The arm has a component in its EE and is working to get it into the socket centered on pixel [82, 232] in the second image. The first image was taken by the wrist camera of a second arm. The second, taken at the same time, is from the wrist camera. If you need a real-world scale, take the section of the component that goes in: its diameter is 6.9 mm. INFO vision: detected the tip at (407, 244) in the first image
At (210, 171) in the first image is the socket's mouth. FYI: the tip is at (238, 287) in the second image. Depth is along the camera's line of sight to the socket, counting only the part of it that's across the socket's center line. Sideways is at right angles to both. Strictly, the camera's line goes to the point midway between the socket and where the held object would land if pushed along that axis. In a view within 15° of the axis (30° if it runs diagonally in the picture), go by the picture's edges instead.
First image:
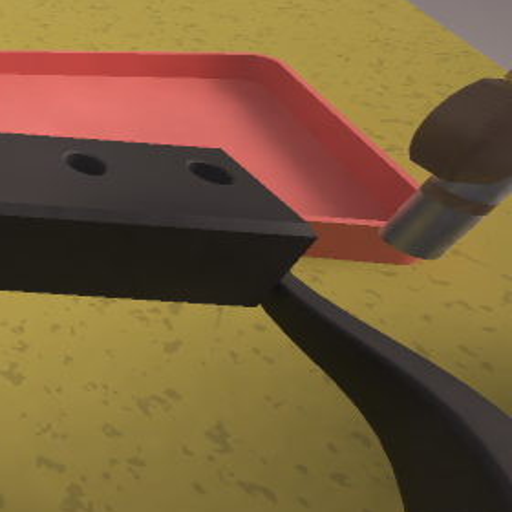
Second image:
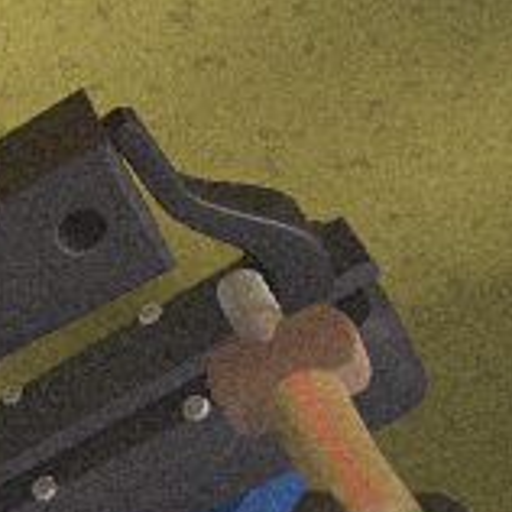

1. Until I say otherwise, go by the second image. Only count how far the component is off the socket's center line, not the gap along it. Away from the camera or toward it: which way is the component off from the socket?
away
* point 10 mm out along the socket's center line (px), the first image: (241, 125)
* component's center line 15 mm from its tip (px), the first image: (491, 162)
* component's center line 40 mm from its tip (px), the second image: (350, 482)
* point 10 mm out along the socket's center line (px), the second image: (97, 270)
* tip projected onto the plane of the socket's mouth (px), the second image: (232, 277)
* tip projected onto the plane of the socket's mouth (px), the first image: (393, 258)
